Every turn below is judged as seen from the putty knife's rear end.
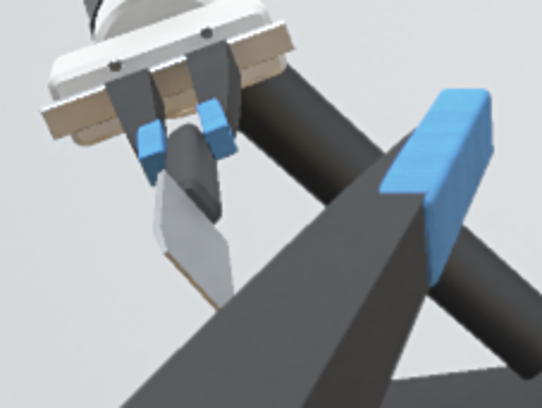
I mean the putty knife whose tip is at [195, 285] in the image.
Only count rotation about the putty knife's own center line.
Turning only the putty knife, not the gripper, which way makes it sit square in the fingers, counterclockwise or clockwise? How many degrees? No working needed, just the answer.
counterclockwise, 16°
